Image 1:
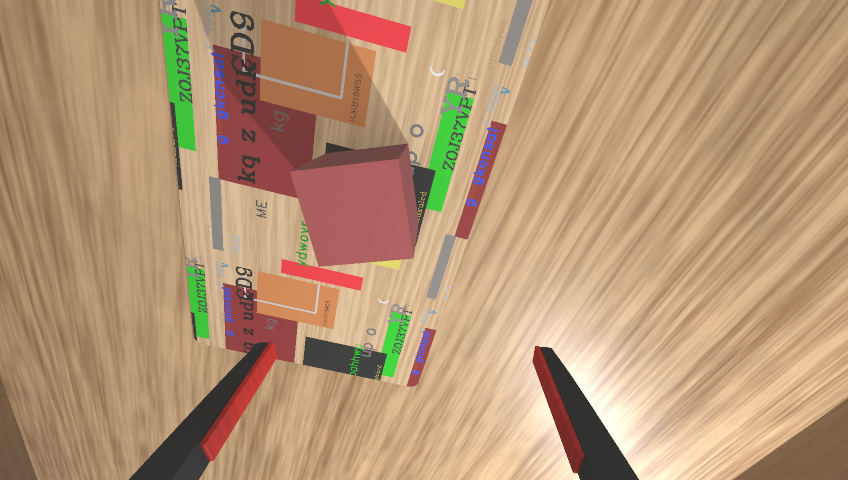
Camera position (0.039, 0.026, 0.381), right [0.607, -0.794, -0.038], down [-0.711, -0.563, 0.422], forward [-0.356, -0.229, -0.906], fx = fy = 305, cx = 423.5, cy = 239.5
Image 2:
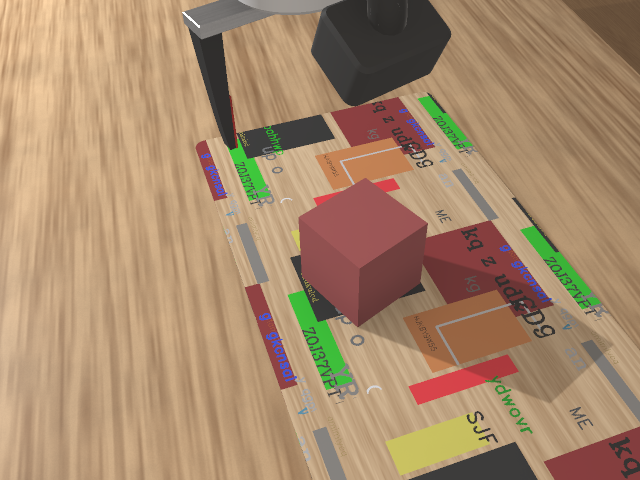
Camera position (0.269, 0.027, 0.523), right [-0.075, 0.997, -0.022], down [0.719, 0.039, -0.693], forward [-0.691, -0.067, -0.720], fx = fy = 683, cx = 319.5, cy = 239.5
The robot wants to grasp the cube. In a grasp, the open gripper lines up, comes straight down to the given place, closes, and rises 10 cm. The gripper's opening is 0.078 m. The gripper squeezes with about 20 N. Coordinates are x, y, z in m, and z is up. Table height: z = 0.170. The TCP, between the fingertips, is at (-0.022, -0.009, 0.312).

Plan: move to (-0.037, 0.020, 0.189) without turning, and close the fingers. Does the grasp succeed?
Yes
